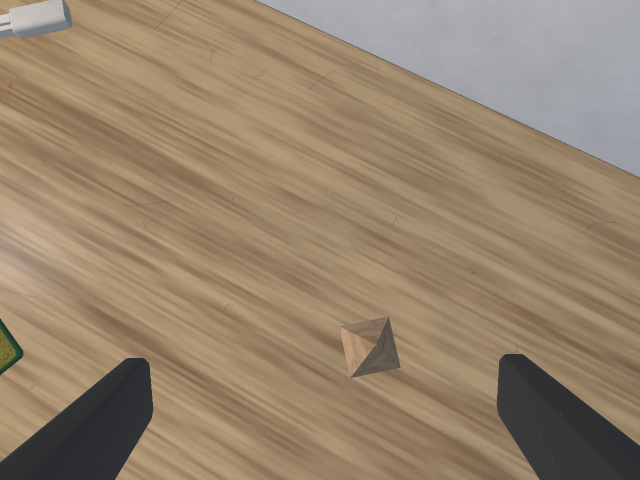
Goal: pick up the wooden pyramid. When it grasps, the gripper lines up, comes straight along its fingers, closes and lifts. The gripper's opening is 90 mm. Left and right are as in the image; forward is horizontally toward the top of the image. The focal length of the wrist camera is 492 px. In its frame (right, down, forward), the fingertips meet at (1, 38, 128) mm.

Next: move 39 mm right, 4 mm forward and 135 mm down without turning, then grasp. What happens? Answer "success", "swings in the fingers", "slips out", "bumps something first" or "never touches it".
slips out

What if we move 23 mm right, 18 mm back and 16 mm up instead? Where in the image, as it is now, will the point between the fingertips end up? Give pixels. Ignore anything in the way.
(428, 474)

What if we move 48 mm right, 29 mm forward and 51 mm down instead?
(453, 297)

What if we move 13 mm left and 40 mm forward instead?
(279, 235)
